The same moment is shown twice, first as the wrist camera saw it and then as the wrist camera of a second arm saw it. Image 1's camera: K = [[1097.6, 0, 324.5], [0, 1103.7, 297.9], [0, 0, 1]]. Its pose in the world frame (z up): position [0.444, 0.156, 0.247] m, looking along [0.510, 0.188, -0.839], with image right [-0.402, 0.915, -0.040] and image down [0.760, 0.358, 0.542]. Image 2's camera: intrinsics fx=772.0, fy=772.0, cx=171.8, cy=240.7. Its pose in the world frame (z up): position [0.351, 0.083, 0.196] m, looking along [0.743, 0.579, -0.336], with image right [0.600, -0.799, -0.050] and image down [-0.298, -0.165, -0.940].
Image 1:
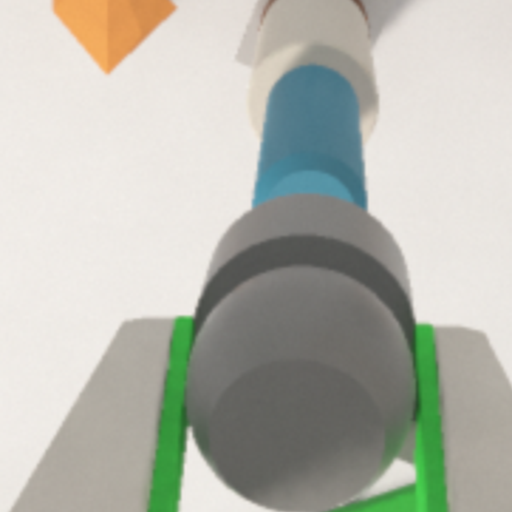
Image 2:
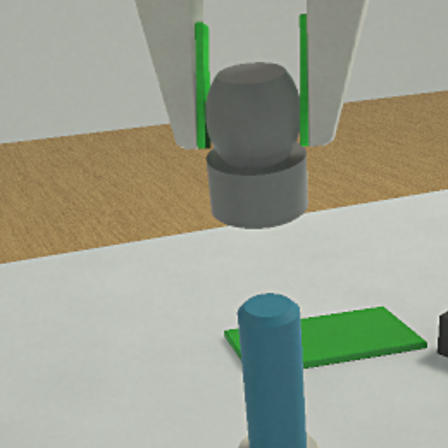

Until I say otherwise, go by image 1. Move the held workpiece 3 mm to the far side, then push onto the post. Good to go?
No. Tilt the held workpiece's tail end 4 degrees to the far side, pivoting on its leading end. Then make that move, and push it straight on.
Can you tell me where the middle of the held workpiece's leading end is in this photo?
(308, 290)
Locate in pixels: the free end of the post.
(309, 213)
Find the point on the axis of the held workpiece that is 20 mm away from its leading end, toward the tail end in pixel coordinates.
(302, 366)
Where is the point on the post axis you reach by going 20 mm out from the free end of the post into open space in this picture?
(308, 274)
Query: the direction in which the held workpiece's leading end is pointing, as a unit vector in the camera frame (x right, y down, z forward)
[0.02, -0.39, 0.92]
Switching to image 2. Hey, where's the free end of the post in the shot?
(268, 304)
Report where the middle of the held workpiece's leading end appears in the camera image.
(259, 206)
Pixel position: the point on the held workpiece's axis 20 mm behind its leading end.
(254, 131)
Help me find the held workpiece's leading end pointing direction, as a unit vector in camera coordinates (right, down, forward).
[0.11, 0.87, 0.48]
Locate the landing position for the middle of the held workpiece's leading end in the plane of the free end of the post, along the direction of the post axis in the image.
(266, 309)
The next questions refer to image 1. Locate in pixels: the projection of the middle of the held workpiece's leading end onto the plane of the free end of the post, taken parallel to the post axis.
(310, 195)
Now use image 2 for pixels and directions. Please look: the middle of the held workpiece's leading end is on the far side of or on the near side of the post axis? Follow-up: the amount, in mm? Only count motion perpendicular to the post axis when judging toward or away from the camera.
near side, 3 mm
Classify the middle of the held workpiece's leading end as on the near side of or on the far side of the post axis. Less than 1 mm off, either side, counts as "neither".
near side
